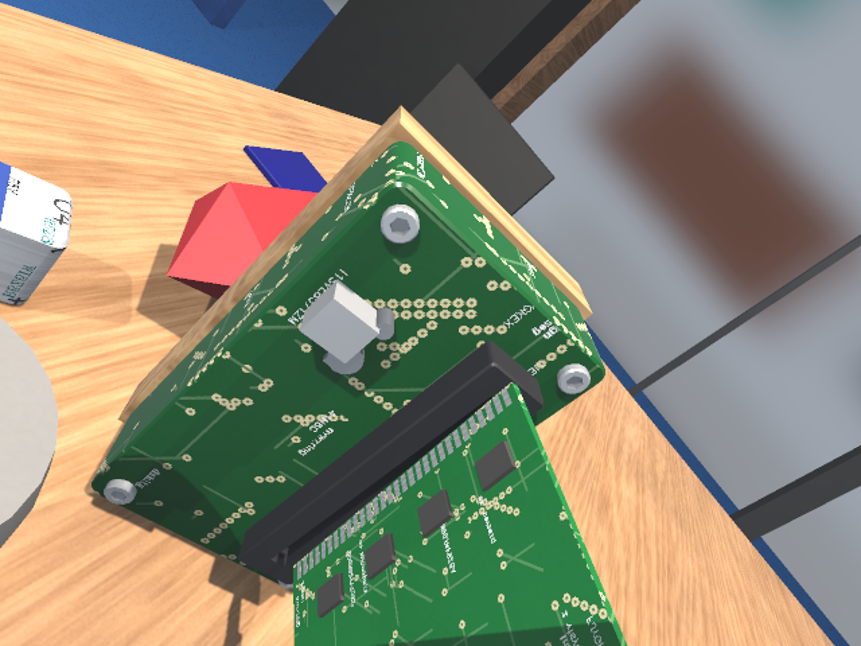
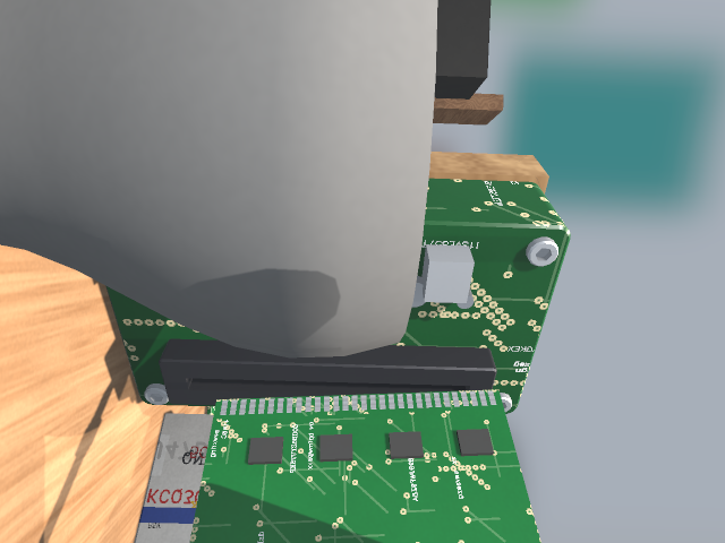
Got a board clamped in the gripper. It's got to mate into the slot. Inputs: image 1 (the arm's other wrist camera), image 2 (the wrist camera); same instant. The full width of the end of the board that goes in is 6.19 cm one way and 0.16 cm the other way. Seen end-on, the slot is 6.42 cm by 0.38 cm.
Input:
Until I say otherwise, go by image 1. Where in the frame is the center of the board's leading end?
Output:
(394, 483)

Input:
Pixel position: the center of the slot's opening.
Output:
(377, 490)

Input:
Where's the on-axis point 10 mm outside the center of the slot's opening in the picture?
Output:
(374, 533)

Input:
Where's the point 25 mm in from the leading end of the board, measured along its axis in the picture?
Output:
(416, 613)

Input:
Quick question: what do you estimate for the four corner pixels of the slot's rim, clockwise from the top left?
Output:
(270, 559), (491, 396), (505, 407), (285, 566)

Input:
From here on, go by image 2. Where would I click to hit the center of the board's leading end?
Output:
(359, 395)

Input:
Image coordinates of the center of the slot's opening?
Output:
(328, 388)

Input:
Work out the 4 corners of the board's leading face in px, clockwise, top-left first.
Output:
(221, 398), (493, 389), (492, 393), (222, 402)

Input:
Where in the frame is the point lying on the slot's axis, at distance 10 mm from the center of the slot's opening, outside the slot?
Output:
(326, 423)

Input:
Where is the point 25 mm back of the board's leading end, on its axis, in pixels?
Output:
(364, 513)

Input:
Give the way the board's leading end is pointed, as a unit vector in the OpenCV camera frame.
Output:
[-0.04, -0.69, 0.72]

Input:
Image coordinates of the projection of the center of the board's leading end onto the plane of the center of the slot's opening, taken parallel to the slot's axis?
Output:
(359, 384)

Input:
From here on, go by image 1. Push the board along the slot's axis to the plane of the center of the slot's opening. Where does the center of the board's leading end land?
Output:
(395, 469)

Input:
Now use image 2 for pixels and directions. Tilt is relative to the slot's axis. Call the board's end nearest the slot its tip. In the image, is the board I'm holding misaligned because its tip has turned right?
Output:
No

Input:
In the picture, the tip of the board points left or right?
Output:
left

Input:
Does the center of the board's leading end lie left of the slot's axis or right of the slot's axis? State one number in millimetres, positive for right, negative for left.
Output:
+7

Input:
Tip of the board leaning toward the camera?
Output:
Yes

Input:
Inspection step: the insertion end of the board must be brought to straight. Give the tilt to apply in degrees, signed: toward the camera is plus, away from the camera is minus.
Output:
-9.3°

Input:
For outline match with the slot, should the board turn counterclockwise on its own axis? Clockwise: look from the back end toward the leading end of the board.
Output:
No

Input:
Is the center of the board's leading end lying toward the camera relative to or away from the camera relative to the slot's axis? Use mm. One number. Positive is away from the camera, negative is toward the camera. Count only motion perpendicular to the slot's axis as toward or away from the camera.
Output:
-2

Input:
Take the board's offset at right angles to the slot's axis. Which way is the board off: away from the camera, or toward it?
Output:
toward
